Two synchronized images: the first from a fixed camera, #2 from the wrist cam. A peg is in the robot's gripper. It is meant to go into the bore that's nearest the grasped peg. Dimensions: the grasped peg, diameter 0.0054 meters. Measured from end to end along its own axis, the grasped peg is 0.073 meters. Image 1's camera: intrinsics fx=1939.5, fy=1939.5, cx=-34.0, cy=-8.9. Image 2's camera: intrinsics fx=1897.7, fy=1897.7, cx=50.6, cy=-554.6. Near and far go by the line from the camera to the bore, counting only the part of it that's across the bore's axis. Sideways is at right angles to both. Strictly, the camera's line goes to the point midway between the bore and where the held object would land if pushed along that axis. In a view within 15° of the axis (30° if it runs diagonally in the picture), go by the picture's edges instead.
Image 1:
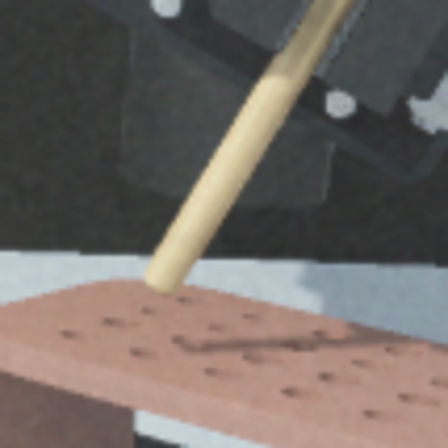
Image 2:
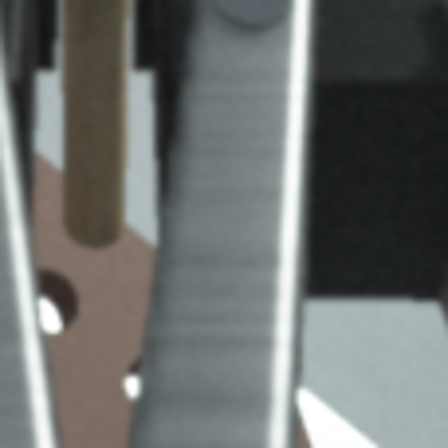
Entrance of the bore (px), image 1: (150, 354)
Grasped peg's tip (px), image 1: (158, 287)
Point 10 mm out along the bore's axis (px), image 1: (157, 283)
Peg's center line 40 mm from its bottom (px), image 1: (307, 41)
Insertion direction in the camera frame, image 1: [-0.10, 0.99, 0.08]
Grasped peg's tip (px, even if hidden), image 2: (94, 225)
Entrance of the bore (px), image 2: (50, 298)
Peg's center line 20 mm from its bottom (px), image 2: (94, 63)
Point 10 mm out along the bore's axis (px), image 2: (96, 239)
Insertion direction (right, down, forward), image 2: [-0.40, 0.75, 0.53]
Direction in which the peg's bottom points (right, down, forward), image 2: [0.01, 0.86, 0.51]
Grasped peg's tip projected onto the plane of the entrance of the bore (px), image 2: (49, 284)
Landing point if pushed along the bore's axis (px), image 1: (150, 356)

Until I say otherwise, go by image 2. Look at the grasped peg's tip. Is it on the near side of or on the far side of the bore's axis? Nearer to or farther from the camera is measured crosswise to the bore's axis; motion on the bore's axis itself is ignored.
Far side

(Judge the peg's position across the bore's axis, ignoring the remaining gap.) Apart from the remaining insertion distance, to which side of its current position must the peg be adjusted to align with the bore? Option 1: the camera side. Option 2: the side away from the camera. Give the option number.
1

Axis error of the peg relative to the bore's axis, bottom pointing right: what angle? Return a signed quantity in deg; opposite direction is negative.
23

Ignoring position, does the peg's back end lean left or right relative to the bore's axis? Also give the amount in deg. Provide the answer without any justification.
Left, 23 deg

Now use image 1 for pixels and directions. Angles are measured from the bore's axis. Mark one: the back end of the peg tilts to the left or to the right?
right

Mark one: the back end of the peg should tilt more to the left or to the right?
left
